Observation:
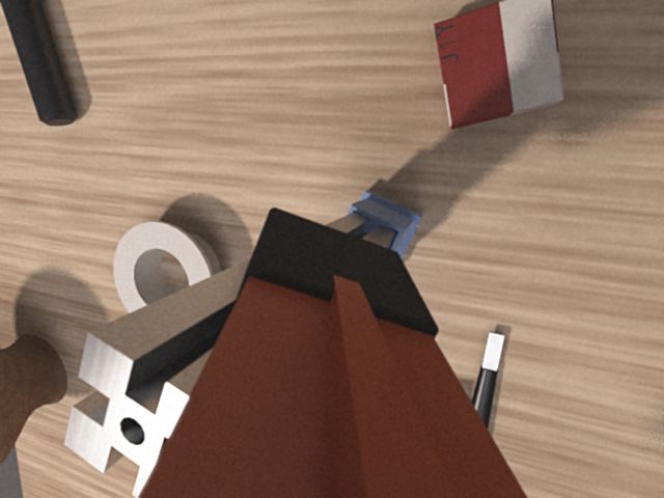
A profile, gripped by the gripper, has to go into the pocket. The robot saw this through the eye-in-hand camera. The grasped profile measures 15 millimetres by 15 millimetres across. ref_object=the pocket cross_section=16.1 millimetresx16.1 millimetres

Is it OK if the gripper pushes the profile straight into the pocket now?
Yes. It's lined up and straight, so guide it straight in.

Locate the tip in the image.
(365, 243)

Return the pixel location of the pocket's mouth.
(365, 243)

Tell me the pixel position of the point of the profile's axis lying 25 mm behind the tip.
(342, 261)

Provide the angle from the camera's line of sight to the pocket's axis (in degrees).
18

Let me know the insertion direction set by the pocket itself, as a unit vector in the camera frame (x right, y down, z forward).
[0.32, -0.21, 0.93]

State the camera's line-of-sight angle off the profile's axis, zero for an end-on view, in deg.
18

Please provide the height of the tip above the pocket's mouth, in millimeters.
0.5

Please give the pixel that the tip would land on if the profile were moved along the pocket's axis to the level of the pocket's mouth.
(365, 242)

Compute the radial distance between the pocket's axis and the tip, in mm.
0.1
